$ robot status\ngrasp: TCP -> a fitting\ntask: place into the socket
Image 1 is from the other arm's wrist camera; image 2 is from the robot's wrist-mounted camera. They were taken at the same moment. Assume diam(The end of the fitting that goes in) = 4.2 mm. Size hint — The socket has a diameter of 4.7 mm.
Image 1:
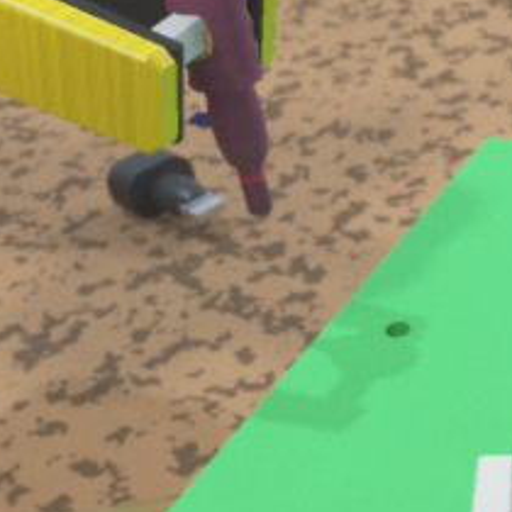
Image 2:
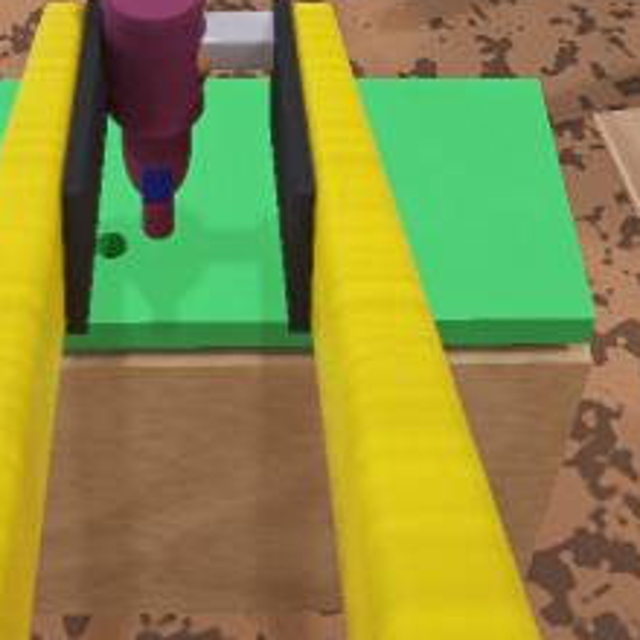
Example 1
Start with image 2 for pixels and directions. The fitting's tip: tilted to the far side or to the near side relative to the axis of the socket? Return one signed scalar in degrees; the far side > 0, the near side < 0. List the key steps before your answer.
Tip at (158, 227)
30 mm back along its center line: (154, 58)
If it were straight, that would be at (154, 58)
The difference has a component of 0.0 px to the far side
At about 6.45 px/mm, that's 0.0 / 6.45 = 0.0 mm
Its top leans asin(0.0 / 30) = 0° that way
Answer: 0
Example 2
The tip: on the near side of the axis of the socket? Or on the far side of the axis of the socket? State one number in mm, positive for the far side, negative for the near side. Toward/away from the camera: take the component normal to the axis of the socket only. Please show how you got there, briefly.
Image 2: tip at (158, 227), socket at (111, 245)
Image 1: tip at (260, 209), socket at (398, 329)
Let g be the gap along the axis, d the offset away from image 2's camera, and s the offset to the right in image 2
s ≈ 6.3 mm
In image 2 it looks 1.8 mm out along the axis: 0.61 g + 0.79 d - 0.02 s = 1.8
In image 1 it looks 23.2 mm out along the axis: 0.81 g - 0.29 d - 0.51 s = 23.2
Solving: g = 26.2 mm, d = -17.8 mm
Answer: -17.8
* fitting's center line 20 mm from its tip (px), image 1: (231, 96)
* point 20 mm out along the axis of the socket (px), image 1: (380, 234)
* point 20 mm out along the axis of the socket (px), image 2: (106, 154)
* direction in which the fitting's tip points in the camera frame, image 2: [-0.02, 0.75, 0.66]
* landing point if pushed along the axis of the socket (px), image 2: (160, 347)
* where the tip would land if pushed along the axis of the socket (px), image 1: (293, 336)
